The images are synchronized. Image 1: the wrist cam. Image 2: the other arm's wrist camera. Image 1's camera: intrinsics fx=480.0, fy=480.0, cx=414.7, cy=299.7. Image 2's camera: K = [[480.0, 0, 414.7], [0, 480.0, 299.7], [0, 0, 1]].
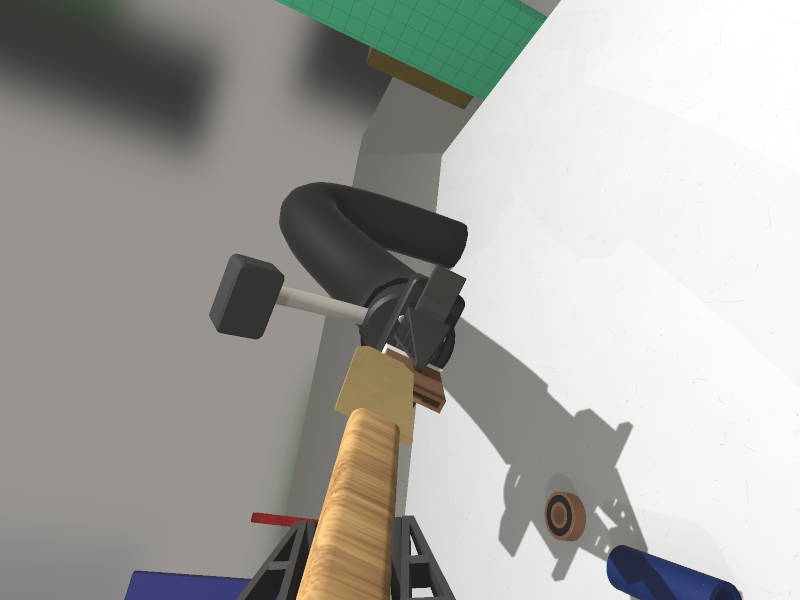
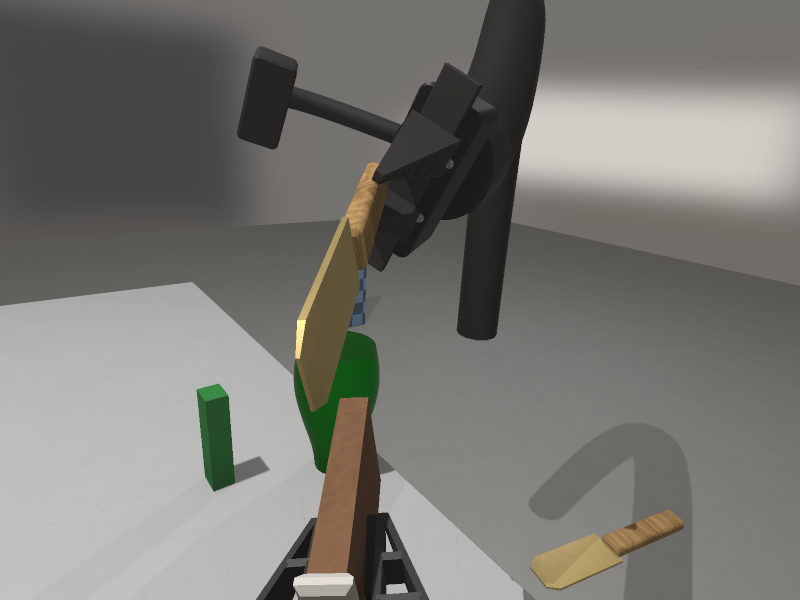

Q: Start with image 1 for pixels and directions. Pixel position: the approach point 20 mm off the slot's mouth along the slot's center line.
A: [412, 410]

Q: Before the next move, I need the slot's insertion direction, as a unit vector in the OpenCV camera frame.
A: [-0.02, -0.18, 0.98]

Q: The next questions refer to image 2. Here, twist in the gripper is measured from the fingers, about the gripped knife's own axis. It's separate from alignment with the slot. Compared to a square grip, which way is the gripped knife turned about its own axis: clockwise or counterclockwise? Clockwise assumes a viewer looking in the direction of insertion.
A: clockwise

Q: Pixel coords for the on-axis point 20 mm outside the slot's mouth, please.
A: [368, 387]

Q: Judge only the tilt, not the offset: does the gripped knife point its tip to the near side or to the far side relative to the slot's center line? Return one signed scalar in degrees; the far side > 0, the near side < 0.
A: 0.6

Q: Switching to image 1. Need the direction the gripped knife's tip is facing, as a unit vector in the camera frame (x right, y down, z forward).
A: [0.00, -0.23, 0.97]

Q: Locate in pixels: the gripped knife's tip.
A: [385, 355]

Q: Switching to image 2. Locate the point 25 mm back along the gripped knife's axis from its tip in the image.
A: [327, 323]

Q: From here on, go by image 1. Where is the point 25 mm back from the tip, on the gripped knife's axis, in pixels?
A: [382, 376]

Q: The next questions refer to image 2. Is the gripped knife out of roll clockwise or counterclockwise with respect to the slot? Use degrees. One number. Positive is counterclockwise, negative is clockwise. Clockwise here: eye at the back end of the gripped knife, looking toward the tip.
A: -1.7

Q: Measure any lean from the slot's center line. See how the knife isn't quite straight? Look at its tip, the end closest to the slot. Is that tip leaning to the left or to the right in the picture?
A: Left

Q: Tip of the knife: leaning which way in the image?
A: Left

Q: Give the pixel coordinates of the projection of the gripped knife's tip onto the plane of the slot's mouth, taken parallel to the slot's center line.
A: [304, 389]

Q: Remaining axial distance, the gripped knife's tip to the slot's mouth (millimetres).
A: 1.3 mm

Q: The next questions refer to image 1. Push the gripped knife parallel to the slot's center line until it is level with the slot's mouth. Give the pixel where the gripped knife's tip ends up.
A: [385, 354]

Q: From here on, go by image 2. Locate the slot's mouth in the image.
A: [361, 442]

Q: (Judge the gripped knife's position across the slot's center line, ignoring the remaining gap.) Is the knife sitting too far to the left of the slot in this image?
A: Yes

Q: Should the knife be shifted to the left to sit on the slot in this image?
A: No

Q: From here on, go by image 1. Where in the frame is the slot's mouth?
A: [412, 393]

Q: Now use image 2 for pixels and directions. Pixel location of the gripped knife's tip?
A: [305, 386]

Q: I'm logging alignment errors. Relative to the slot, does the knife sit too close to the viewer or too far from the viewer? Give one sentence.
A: It sits too close to the viewer.

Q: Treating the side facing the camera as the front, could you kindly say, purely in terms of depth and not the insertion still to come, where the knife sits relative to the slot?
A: In front of it
